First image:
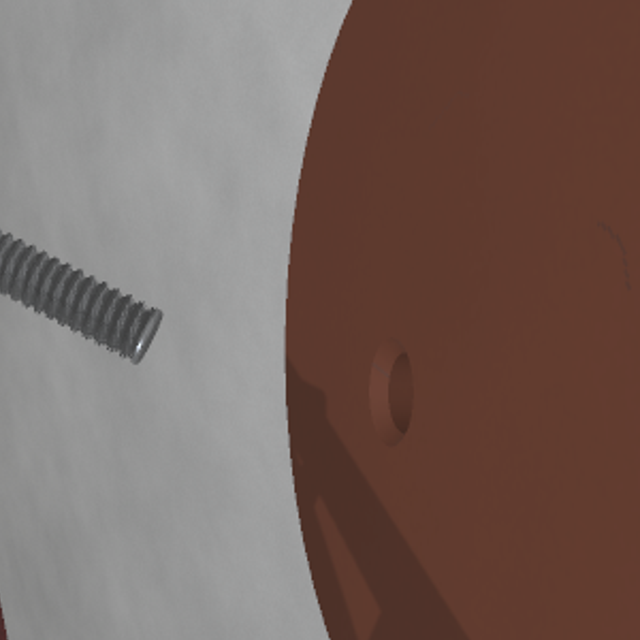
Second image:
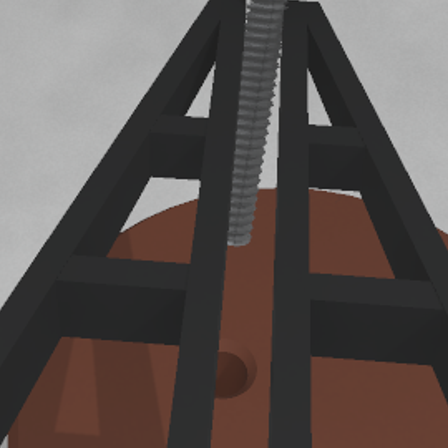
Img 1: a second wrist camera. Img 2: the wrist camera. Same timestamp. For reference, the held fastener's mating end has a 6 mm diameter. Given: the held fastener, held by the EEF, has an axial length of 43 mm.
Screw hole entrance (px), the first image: (390, 391)
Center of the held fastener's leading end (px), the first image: (150, 338)
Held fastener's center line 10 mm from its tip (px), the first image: (55, 289)
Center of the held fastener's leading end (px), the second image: (228, 238)
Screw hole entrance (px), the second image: (222, 367)
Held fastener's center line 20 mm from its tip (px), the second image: (253, 92)
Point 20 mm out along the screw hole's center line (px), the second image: (226, 269)
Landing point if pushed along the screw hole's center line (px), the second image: (224, 342)
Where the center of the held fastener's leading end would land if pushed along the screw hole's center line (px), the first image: (376, 359)

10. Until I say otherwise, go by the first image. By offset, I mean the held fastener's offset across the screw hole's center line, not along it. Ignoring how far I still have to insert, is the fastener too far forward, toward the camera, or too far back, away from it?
It's too far back.

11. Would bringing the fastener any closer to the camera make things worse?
No

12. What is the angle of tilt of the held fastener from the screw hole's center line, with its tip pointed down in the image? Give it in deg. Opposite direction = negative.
23.1

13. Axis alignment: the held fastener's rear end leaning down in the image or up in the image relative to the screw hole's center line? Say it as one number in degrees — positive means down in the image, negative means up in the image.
-23.1

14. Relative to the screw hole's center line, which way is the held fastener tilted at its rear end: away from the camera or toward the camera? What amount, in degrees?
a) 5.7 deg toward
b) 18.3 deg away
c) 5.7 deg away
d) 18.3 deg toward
b

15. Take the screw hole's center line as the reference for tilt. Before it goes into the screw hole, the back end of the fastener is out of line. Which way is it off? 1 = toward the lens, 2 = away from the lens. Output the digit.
2

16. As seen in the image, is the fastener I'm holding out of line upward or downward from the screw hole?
upward

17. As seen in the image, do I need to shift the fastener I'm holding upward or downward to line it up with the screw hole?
downward
